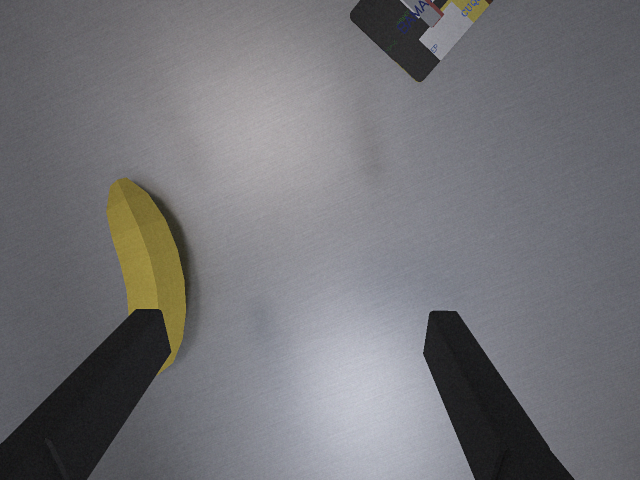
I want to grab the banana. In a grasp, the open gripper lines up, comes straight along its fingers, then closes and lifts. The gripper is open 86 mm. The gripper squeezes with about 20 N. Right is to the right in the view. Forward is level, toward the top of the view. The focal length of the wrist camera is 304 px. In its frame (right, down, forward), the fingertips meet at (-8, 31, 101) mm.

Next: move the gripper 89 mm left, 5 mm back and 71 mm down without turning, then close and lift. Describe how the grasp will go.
It's held firmly, and lifts cleanly.
